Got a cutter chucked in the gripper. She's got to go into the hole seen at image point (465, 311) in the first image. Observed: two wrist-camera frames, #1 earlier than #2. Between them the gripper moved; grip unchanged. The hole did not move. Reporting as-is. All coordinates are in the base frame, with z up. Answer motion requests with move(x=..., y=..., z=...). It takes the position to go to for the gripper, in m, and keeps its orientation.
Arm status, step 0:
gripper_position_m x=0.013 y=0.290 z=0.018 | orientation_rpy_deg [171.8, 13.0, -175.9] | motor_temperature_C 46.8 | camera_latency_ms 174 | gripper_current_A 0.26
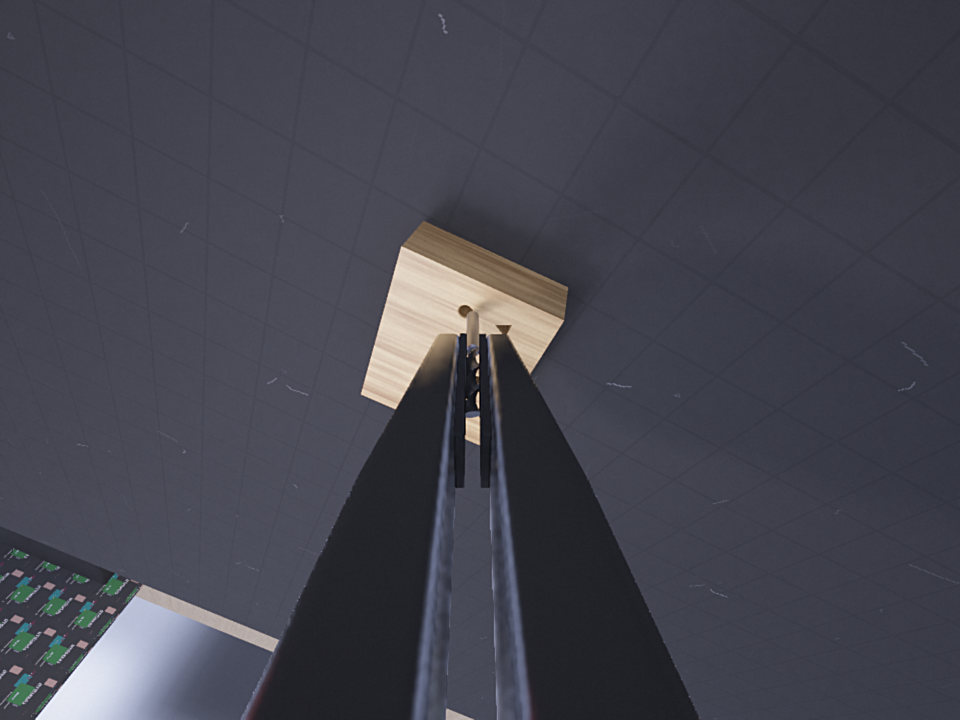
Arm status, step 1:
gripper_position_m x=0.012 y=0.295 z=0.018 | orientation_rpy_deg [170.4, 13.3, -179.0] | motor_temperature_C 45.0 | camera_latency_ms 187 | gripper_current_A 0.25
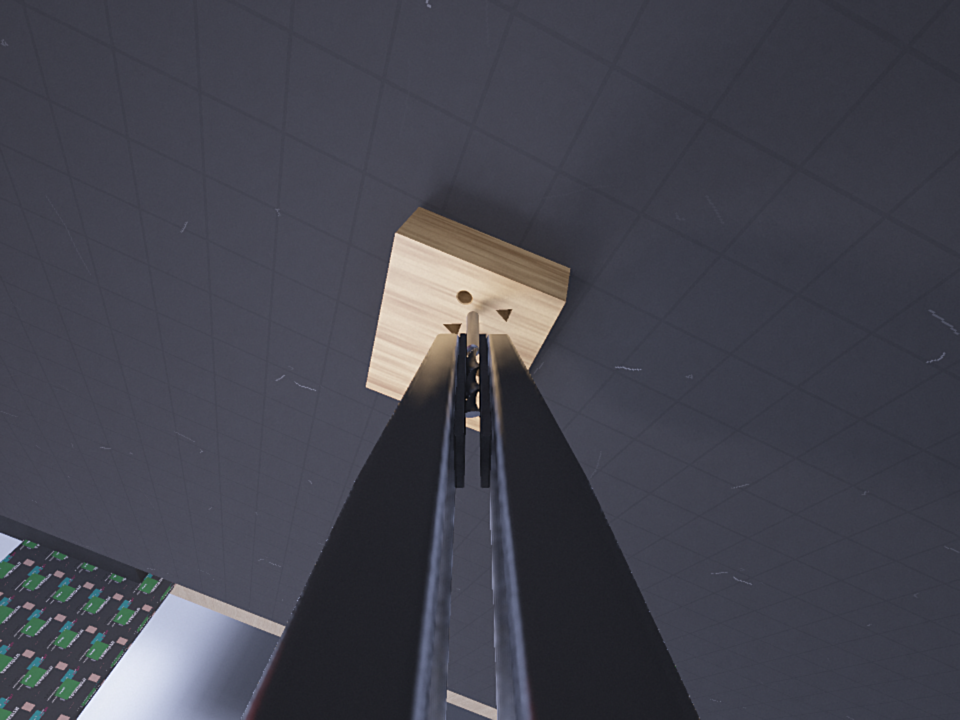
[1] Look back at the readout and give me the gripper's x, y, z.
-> x=0.012 y=0.295 z=0.018
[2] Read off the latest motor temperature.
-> 45.0 C
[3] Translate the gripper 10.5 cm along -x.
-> move(x=-0.093, y=0.295, z=0.018)
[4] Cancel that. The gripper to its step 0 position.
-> move(x=0.013, y=0.290, z=0.018)
